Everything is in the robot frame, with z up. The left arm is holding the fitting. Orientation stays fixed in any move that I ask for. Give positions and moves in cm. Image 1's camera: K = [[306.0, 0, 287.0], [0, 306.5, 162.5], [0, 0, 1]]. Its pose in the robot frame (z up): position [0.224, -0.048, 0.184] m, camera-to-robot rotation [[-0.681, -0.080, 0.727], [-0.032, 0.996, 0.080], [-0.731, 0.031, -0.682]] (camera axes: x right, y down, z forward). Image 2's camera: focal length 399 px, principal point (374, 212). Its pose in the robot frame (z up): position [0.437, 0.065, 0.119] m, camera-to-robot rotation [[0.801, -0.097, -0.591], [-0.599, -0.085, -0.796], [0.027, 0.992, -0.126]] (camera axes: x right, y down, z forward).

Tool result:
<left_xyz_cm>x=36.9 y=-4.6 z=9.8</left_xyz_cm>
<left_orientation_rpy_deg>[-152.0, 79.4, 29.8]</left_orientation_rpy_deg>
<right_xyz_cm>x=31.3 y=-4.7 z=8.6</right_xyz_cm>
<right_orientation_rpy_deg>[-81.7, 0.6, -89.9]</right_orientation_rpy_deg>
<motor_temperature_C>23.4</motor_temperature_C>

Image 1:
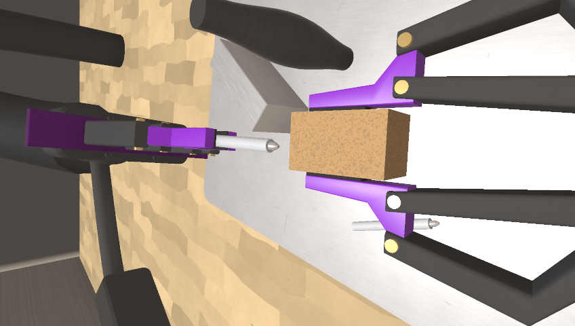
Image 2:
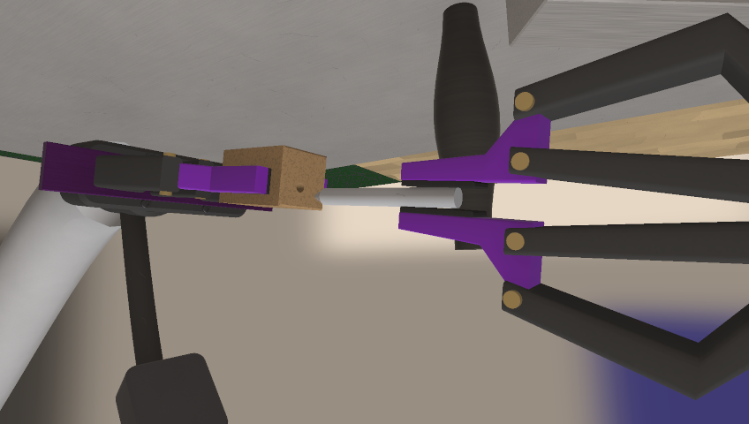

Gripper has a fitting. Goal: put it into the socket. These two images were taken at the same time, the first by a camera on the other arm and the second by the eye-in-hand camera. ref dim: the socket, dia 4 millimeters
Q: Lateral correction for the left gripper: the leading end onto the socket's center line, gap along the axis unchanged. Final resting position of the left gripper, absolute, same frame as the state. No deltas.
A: x=37.0 y=-4.6 z=9.5

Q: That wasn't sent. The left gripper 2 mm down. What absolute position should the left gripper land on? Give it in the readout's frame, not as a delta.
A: x=36.9 y=-4.6 z=9.6
